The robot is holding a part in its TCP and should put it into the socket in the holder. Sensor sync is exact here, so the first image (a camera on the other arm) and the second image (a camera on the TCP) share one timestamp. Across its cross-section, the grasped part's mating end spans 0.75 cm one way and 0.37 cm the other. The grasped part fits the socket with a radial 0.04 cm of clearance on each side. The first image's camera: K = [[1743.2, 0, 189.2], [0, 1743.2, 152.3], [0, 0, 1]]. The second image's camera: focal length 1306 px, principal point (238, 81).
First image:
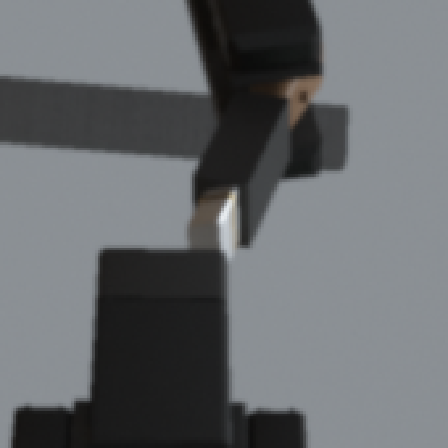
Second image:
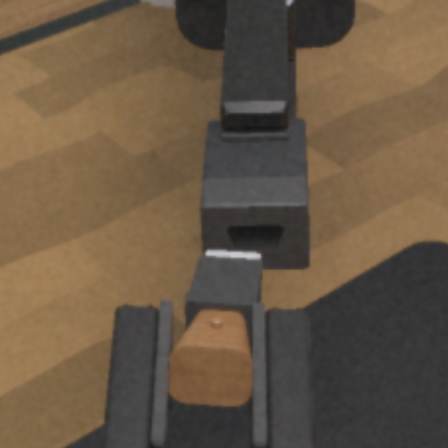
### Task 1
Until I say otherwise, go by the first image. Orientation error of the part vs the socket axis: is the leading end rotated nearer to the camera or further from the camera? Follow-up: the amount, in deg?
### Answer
2° nearer

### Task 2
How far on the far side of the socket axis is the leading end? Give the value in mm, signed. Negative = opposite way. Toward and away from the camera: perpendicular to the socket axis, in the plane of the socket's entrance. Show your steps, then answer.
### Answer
The first image: leading end at (204, 247), socket at (161, 307)
The second image: leading end at (233, 264), socket at (255, 238)
Let g be the gap along the axis, d the offset away from the first image's camera, and s the offset to the right in the first image
s ≈ 4.2 mm
In the first image it looks 6.1 mm out along the axis: 0.7 g - 0.72 d + 0.01 s = 6.1
In the second image it looks -3.0 mm across the axis (right is positive): -1.0 d - 0.03 s = -3.0
Solving: g = 11.6 mm, d = 2.9 mm
=> +2.9

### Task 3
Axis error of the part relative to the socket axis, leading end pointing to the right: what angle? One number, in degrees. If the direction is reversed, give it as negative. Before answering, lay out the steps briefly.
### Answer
Leading end at (204, 247)
30 mm back along its center line: (280, 87)
If it were straight, that would be at (202, 72)
The difference has a component of 78.1 px to the right
At about 8.67 px/mm, that's 78.1 / 8.67 = 9.0 mm
Its back end leans asin(9.0 / 30) = 17° that way, so its leading end points to the left
=> -17
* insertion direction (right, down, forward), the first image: [0.00, 0.63, -0.78]
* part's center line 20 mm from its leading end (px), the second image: (221, 319)
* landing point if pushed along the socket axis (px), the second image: (235, 214)
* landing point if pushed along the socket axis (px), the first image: (205, 328)
